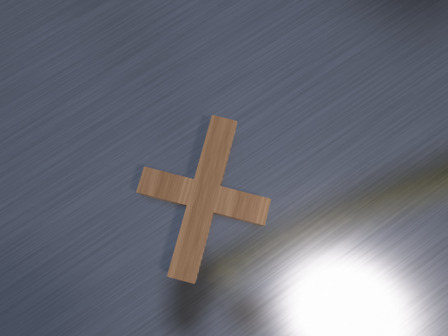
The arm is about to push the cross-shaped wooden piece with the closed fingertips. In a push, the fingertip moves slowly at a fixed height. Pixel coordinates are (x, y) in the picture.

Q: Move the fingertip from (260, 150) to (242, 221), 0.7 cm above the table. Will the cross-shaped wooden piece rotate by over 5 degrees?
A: Yes.

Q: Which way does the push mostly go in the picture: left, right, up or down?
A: down
